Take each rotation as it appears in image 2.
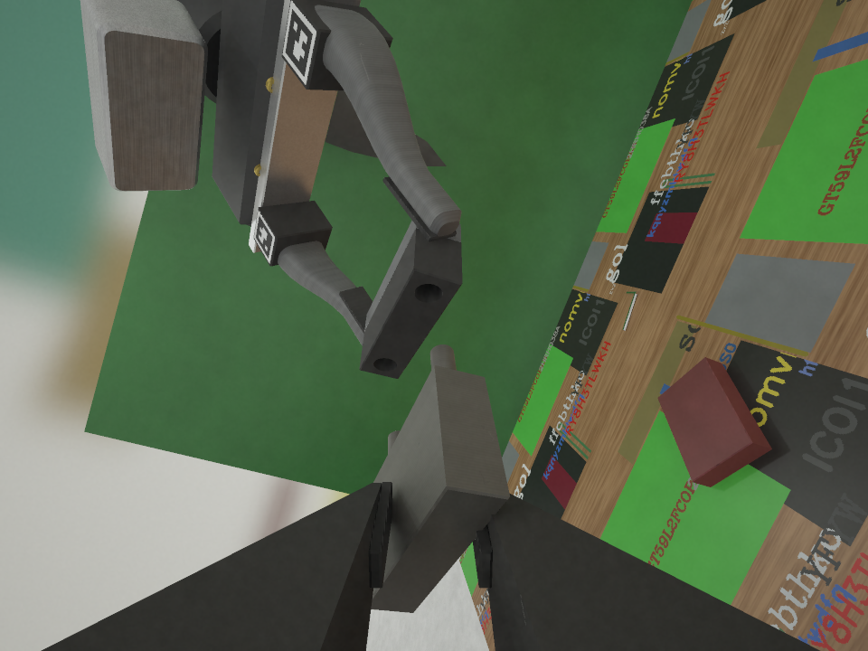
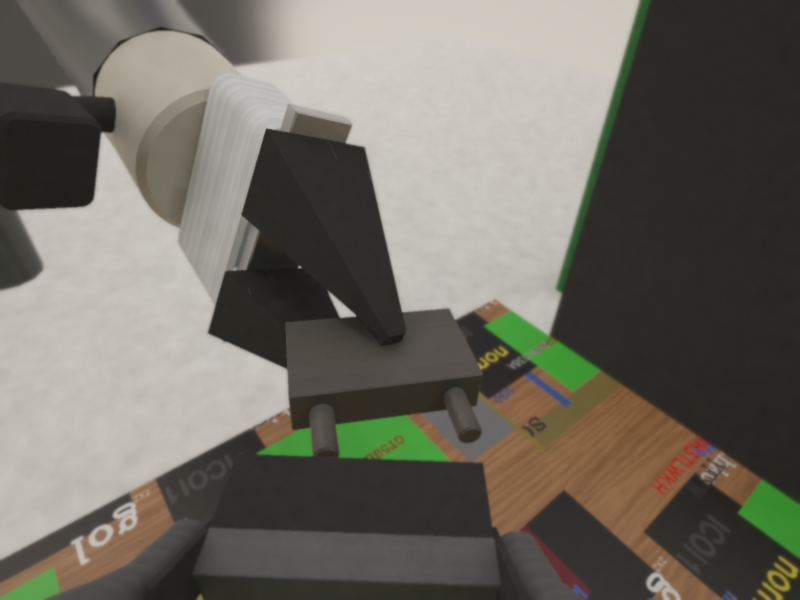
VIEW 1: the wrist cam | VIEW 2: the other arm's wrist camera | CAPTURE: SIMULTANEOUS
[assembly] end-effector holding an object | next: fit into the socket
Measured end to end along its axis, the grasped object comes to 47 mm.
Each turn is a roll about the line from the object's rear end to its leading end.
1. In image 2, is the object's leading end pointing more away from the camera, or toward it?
Toward
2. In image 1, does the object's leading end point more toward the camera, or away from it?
Away
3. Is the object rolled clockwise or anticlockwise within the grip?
Anticlockwise
